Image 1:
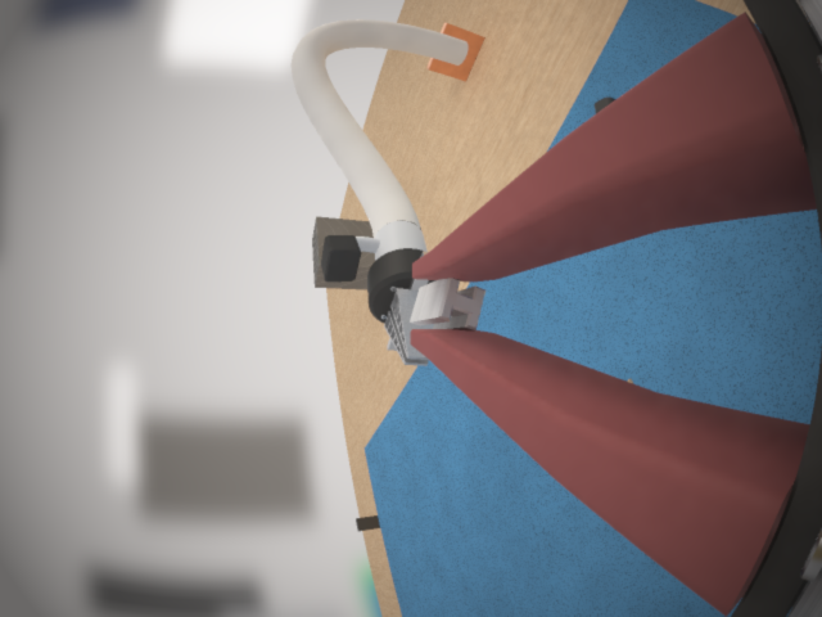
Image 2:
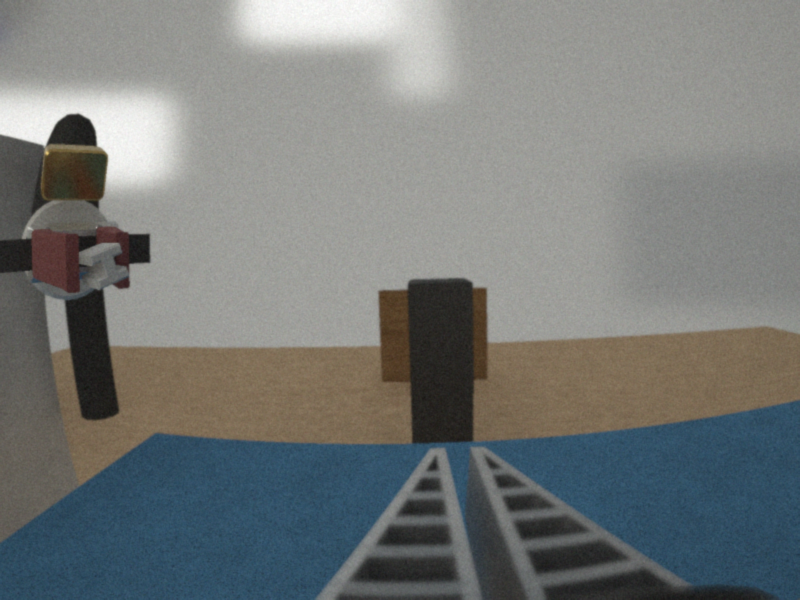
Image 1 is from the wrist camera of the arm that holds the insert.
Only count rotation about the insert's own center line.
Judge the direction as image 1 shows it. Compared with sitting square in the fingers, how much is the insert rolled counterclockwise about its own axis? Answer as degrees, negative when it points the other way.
-17

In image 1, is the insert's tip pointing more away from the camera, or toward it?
Away

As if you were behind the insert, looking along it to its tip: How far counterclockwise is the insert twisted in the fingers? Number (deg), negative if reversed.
-17

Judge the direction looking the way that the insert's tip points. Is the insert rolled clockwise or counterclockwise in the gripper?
Clockwise
